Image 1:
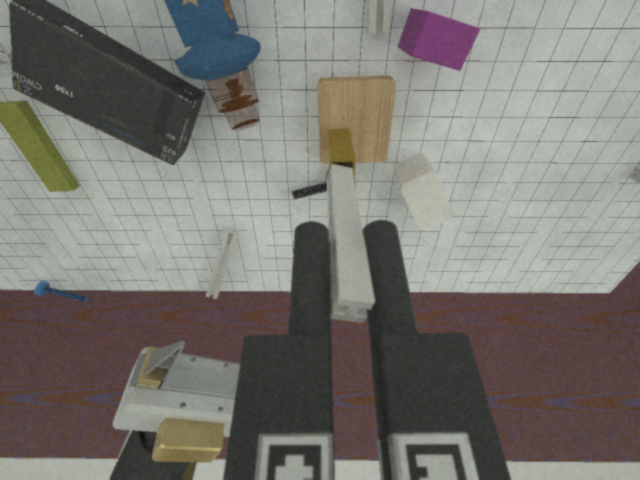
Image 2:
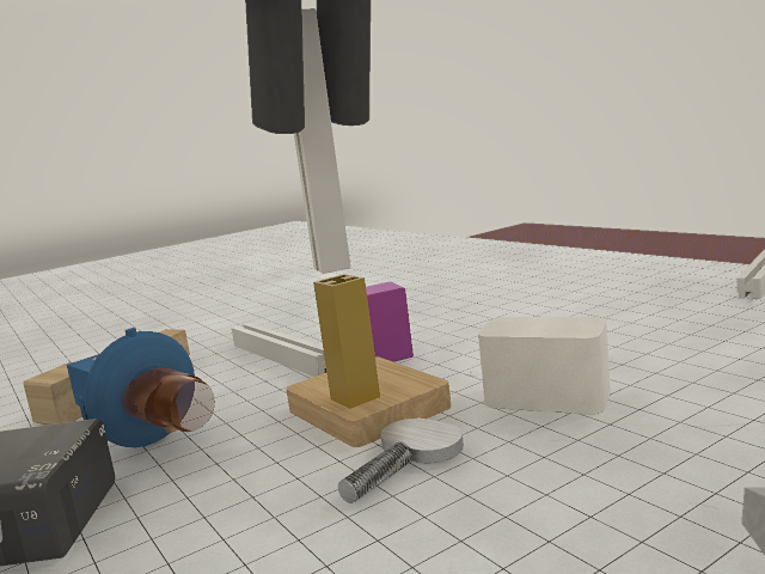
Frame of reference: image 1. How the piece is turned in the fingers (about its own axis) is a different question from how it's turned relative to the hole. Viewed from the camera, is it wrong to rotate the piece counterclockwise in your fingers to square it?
No
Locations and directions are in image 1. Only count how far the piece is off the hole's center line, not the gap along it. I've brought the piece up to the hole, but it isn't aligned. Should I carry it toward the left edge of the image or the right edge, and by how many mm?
The right edge, 1.9 mm
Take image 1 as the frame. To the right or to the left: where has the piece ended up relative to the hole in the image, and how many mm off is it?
To the left, 1.9 mm
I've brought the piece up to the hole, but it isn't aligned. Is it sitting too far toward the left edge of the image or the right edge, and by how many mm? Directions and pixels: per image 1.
The left edge, 1.9 mm
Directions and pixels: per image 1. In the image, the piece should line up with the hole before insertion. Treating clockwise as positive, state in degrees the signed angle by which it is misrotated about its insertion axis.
+14.3°
